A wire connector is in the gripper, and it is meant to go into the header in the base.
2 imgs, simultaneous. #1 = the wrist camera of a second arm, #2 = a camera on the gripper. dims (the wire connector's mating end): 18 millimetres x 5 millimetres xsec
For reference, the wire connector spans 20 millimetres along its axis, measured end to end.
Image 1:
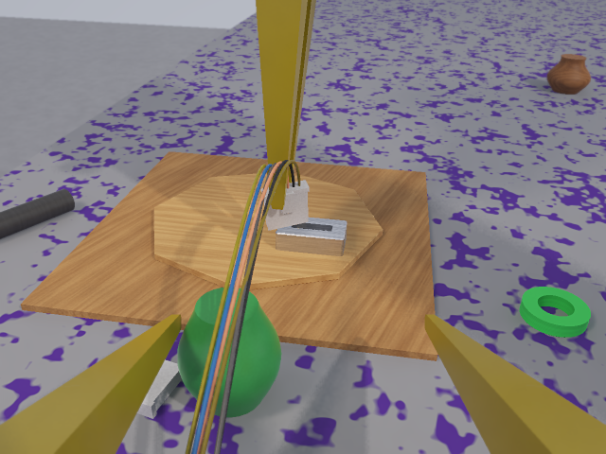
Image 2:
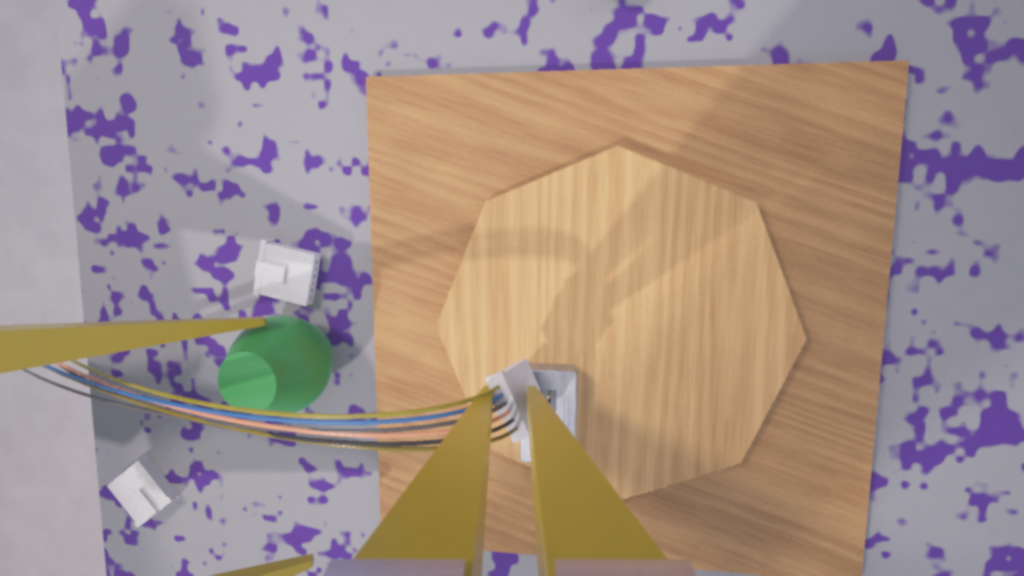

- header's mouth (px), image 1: (312, 226)
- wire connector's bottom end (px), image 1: (287, 223)
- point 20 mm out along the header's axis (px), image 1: (313, 186)
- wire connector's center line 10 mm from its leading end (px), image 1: (286, 205)
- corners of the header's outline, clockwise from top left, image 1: (292, 221), (333, 225), (331, 231), (290, 227)
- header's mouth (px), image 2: (547, 417)
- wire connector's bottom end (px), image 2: (531, 388)
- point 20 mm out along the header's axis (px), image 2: (540, 442)
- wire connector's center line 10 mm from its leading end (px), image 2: (519, 397)
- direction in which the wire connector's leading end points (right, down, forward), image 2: [0.37, -0.13, 0.92]
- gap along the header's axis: 3.2 mm
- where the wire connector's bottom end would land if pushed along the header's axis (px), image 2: (532, 384)
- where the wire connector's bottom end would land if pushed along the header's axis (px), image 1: (287, 229)
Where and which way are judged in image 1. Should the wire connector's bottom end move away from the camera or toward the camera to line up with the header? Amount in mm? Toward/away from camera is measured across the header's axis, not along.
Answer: 3.0 mm away
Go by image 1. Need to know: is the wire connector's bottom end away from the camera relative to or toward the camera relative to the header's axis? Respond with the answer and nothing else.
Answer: toward
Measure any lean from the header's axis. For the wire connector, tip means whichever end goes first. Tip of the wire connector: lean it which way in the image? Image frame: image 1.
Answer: Left
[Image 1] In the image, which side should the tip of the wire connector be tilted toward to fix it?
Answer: Left
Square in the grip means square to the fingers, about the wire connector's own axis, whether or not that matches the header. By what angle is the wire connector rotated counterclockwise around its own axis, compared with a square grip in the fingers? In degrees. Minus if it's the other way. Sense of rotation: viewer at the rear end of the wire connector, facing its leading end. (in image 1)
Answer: 25.5
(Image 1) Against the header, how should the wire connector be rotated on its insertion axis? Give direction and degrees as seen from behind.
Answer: Clockwise 25.7°
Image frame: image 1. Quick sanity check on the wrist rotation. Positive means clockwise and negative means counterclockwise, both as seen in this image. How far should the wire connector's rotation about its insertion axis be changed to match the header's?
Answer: 25.7°
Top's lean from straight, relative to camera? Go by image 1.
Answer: 12.8° toward the camera.
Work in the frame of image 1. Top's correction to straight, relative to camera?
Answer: 12.8° away from the camera.
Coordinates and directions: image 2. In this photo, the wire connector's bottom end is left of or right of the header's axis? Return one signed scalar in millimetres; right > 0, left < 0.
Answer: -7.6
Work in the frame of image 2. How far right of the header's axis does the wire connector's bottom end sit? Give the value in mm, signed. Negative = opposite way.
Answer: -7.6
